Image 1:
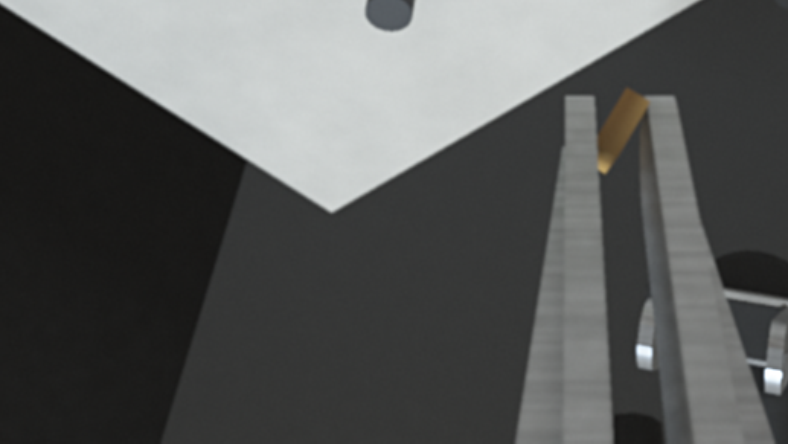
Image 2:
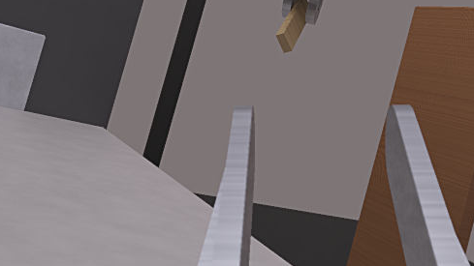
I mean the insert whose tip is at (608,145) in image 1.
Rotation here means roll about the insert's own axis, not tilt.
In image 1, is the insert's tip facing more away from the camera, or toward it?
away
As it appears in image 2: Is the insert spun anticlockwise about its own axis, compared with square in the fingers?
yes
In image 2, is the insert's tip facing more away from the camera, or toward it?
toward
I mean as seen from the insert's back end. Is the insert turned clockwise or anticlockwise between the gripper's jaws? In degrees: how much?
clockwise, 32°
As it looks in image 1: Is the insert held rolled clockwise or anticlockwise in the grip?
clockwise
